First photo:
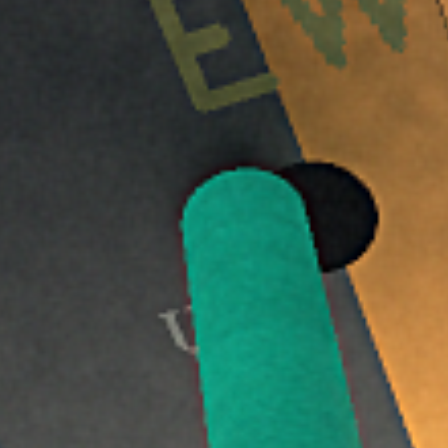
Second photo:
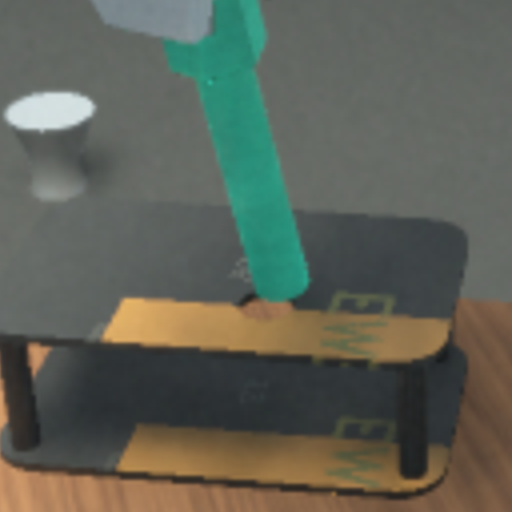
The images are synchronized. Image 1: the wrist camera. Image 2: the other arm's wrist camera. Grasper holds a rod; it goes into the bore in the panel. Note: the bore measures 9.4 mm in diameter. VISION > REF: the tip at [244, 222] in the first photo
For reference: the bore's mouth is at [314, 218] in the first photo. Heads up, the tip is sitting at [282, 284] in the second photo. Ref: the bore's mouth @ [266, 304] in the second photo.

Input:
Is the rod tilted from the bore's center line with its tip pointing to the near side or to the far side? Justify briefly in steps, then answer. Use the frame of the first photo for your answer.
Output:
Tip at [244, 222]
20 mm back along its center line: [273, 383]
If it were straight, that would be at [218, 360]
The difference has a component of 18.2 px to the far side
At about 13.28 px/mm, that's 18.2 / 13.28 = 1.4 mm
Its back end leans asin(1.4 / 20) = 4° that way, so its tip points to the near side
Final answer: near side

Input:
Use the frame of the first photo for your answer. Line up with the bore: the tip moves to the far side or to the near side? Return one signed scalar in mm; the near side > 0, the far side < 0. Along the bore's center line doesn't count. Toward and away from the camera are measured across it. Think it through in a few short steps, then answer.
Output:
The first photo: tip at [244, 222], bore at [314, 218]
The second photo: tip at [282, 284], bore at [266, 304]
Let g be the gap along the axis, d the offset away from the first photo's camera, and s the offset to the right in the first photo
s ≈ -5.1 mm
In the first photo it looks 0.9 mm out along the axis: 0.44 g + 0.9 d + 0.04 s = 0.9
In the second photo it looks 3.2 mm out along the axis: 0.84 g + 0.36 d - 0.4 s = 3.2
Solving: g = 1.1 mm, d = 0.7 mm
Final answer: 0.7

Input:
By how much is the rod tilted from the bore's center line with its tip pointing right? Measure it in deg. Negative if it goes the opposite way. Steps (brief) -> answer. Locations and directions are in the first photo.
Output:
Tip at [244, 222]
20 mm back along its center line: [273, 383]
If it were straight, that would be at [218, 360]
The difference has a component of 57.2 px right
At about 15.67 px/mm, that's 57.2 / 15.67 = 3.7 mm
Its back end leans asin(3.7 / 20) = 11° that way, so its tip points left
Final answer: -11

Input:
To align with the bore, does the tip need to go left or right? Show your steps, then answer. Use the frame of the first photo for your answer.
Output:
Tip at [244, 222], bore at [314, 218]
Gap along the axis ≈ 1.0 mm
Pushed straight in, it lands at [245, 216]
Its miss has a component of 69.2 px left
Scale that way ≈ 13.53 px/mm
Offset = 69.2 / 13.53 = 5.1 mm
Final answer: right
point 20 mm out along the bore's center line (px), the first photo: [300, 353]
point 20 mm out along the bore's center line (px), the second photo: [260, 199]
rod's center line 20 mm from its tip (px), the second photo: [256, 188]
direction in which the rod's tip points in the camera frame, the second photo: [0.13, 0.81, 0.57]
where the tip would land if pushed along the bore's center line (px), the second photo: [282, 289]

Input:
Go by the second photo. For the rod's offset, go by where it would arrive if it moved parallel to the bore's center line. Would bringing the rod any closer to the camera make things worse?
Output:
No

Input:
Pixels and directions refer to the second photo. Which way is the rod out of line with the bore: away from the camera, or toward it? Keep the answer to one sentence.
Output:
It is out of line away from the camera.
